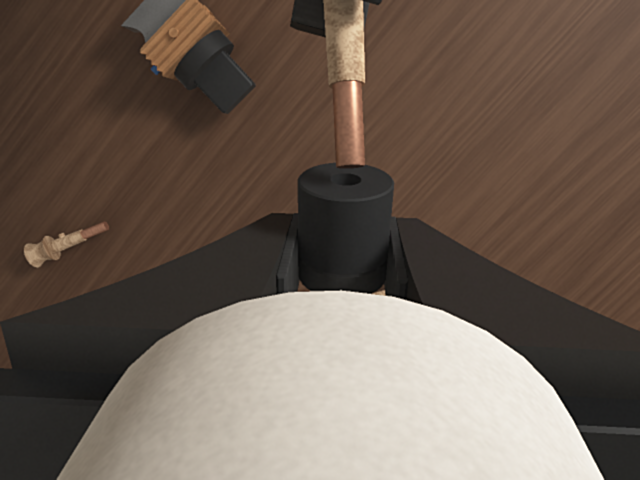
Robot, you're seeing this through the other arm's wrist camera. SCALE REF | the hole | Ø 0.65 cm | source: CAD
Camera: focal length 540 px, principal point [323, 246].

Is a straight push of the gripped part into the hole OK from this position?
No. Swing the gripped part's rear end 5° to the right and 29° toward the viewer, pivoting on its tip. Shift the gripped part 0.8 mm to the left and 3.7 mm away from the viewer. Then push it straight in.
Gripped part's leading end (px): [350, 166]
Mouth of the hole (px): [345, 179]
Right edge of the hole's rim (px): [361, 179]
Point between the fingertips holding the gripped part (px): [332, 12]
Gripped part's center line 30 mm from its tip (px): [343, 14]
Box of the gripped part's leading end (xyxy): [336, 164, 364, 168]
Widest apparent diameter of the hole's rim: 31 px
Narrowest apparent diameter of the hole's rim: 12 px
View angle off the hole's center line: 67°
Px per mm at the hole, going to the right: 4.8
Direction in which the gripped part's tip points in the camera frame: [0.04, 1.00, 0.01]
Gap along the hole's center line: 4.3 mm
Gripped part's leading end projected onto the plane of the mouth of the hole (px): [349, 186]
